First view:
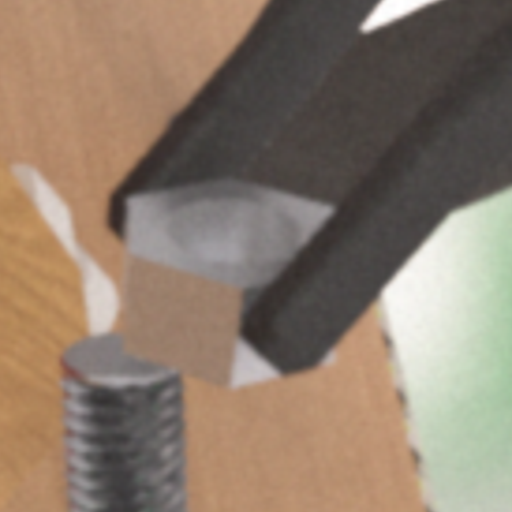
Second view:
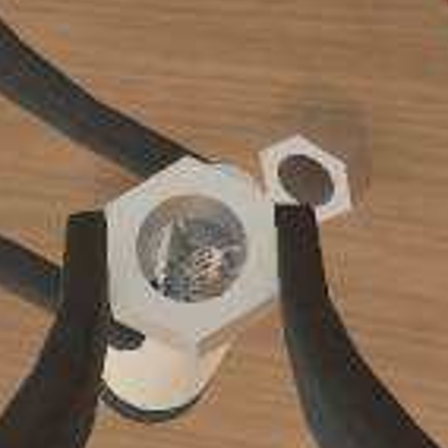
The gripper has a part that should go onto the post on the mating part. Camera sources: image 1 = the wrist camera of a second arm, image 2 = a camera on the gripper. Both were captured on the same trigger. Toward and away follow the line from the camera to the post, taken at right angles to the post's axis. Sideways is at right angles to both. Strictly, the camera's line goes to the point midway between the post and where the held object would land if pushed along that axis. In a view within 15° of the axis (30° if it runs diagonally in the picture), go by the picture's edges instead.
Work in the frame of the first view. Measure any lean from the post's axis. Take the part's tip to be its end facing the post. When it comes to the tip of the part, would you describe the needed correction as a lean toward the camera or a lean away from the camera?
Toward
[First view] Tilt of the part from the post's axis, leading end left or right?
left
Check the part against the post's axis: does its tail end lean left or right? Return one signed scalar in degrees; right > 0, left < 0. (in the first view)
6
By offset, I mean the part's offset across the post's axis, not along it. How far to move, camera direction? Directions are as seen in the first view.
1 mm toward the camera.
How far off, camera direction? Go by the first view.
1 mm too far from the camera.
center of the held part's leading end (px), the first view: [224, 330]
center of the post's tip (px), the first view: [121, 354]
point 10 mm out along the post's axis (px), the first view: [116, 231]
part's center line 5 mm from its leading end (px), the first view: [230, 272]
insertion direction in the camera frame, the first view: [0.04, 0.86, 0.52]
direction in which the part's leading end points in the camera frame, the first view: [-0.06, 0.80, 0.60]
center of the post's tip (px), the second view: [222, 205]
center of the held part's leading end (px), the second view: [192, 270]
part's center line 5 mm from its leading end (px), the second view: [192, 257]
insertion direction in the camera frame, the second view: [-0.12, 0.31, 0.94]
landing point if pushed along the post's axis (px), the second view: [191, 274]
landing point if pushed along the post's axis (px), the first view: [225, 347]
